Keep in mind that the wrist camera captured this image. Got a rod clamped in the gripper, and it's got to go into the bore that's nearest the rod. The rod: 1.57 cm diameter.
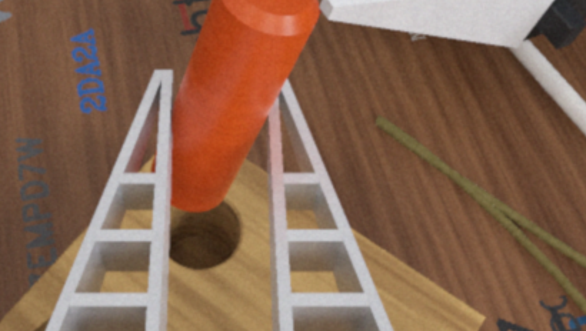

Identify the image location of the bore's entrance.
[199, 228]
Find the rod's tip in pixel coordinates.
[187, 182]
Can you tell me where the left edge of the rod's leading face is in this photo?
[158, 177]
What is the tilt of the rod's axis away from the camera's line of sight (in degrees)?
36 degrees
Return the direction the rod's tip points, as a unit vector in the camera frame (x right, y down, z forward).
[-0.27, 0.63, 0.73]
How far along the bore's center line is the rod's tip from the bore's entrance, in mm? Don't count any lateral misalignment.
31 mm
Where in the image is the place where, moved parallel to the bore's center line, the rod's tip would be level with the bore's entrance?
[185, 246]
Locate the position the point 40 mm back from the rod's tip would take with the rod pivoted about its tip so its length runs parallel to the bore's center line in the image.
[191, 60]
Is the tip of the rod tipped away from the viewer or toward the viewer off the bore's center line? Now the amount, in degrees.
Toward, 6 degrees
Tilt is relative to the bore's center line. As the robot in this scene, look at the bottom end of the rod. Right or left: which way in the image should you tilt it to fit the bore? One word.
right
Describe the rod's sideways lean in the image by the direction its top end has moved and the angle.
Right, 13°
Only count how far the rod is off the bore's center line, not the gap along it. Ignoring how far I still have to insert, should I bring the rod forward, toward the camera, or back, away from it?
I should bring it back.
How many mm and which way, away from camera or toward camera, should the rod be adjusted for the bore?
4 mm away from the camera.
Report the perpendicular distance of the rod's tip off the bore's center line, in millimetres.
5 mm
